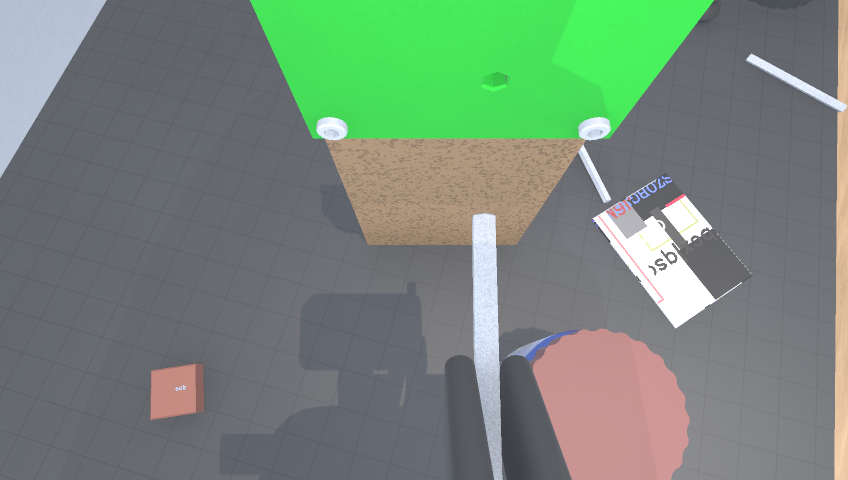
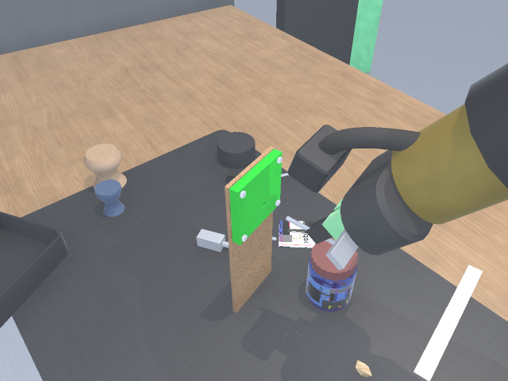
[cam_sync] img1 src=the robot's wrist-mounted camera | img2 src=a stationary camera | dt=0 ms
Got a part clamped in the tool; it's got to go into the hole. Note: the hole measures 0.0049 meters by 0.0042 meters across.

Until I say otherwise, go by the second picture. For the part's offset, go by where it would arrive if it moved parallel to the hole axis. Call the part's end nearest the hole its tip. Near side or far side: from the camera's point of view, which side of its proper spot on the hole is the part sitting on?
Near side
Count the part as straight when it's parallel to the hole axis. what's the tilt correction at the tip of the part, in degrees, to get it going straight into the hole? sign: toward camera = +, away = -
-2°
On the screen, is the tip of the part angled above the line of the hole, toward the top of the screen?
Yes
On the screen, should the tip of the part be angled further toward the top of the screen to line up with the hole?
No
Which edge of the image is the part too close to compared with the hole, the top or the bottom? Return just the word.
bottom
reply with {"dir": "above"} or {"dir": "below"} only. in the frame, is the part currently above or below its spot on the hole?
{"dir": "below"}
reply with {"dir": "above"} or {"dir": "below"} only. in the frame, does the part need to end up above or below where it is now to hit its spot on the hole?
{"dir": "above"}
